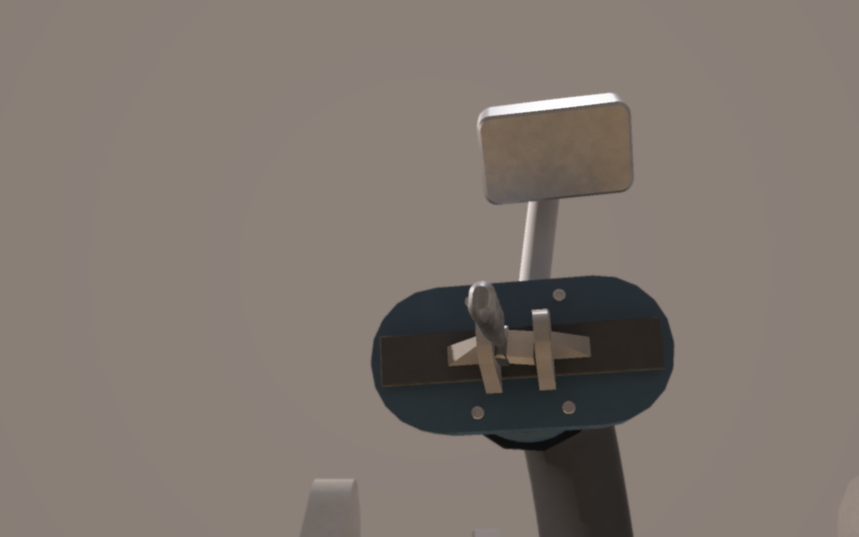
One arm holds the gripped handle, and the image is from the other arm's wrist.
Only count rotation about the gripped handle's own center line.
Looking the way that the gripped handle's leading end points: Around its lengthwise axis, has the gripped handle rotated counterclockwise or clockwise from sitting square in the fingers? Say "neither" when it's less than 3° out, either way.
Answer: counterclockwise
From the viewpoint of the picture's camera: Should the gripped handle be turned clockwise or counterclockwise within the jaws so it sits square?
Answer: counterclockwise
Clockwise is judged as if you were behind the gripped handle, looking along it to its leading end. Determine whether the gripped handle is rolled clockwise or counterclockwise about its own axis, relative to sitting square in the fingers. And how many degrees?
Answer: counterclockwise, 7°
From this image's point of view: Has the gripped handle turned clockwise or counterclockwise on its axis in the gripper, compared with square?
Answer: clockwise
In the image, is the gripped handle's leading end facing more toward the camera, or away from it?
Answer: toward
